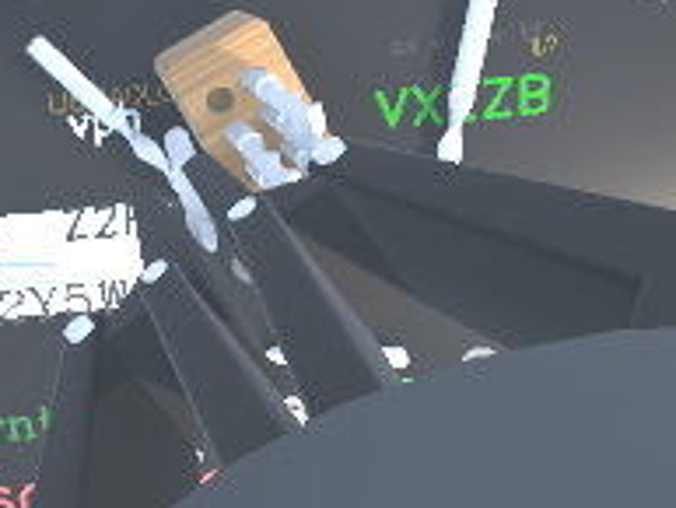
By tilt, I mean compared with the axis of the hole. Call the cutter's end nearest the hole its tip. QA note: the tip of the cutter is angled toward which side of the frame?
Right
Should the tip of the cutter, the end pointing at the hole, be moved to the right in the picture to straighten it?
No
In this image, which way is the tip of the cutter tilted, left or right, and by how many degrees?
Right, 4 degrees
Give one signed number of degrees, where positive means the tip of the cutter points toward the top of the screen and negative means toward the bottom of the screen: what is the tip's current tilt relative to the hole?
2
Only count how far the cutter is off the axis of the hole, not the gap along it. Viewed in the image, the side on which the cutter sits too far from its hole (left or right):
Left
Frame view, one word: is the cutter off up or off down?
down
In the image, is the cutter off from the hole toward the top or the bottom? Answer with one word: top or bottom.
bottom
